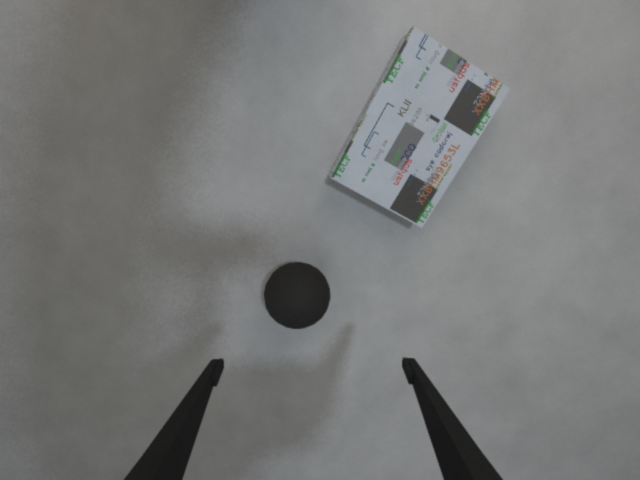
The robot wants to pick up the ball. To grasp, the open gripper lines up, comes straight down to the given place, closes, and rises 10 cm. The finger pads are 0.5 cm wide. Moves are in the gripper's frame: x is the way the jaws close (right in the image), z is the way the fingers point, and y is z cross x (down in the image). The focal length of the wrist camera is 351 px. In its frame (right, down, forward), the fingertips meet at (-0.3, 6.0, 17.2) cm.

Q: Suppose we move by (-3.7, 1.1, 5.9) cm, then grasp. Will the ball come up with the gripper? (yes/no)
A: no
